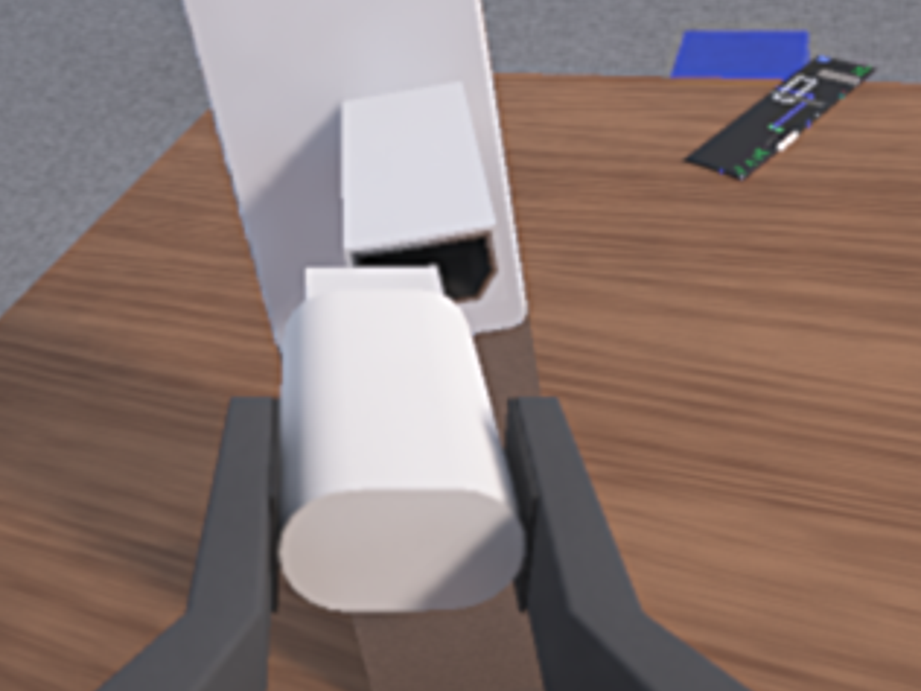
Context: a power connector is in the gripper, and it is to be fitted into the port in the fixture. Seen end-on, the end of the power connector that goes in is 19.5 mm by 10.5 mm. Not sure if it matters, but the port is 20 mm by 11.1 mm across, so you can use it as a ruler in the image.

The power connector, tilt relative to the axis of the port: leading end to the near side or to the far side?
far side
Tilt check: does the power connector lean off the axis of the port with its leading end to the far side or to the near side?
far side
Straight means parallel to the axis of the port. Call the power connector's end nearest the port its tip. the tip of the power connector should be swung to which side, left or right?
right
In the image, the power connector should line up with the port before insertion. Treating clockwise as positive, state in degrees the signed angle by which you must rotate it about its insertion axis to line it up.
-11.5°
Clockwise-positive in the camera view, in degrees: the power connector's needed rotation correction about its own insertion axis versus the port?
-11.5°
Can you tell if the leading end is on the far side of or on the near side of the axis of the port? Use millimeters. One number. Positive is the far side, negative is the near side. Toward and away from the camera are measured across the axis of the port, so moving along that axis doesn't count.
+1.1
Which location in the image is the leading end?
[370, 297]
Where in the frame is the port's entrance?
[426, 274]
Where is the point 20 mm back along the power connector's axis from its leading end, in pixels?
[380, 378]
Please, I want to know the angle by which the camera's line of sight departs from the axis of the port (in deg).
37.2°
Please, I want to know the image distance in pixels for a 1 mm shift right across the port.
6.5
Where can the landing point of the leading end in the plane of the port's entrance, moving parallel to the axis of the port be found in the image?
[370, 284]
